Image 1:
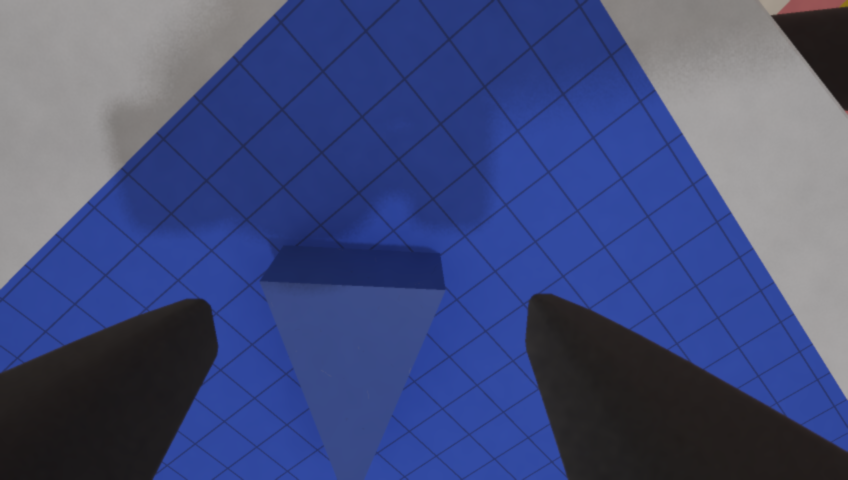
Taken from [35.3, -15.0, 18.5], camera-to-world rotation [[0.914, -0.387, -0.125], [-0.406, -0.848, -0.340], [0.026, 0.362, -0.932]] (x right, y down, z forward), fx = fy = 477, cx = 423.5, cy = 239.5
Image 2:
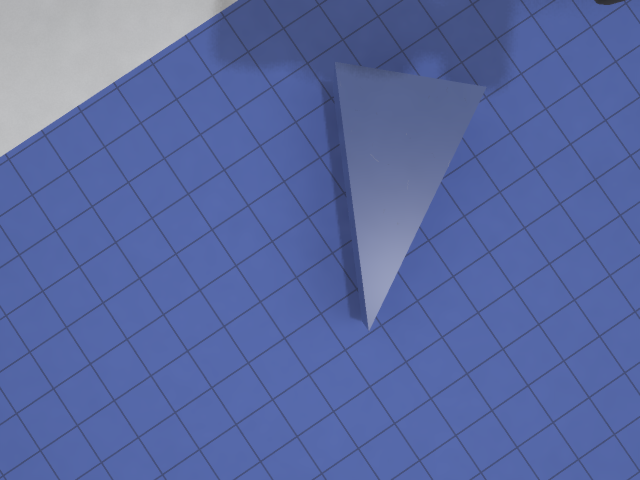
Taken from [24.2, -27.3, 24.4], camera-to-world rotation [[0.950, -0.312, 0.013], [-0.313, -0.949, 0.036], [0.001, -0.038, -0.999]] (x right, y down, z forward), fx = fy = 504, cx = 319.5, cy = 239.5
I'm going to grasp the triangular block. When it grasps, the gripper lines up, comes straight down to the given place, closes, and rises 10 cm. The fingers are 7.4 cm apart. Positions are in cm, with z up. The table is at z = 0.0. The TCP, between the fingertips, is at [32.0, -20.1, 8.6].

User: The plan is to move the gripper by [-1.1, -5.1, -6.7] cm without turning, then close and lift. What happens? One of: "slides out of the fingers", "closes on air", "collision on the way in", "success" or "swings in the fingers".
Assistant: collision on the way in

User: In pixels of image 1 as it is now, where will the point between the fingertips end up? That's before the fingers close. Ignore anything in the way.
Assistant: [414, 345]

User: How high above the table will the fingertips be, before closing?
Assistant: 1.8 cm

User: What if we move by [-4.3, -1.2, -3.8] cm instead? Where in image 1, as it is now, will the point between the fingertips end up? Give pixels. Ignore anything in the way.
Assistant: [279, 340]

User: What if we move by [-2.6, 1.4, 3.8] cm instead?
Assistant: [171, 440]

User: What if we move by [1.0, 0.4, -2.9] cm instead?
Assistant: [402, 247]

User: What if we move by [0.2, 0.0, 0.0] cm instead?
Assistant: [378, 321]
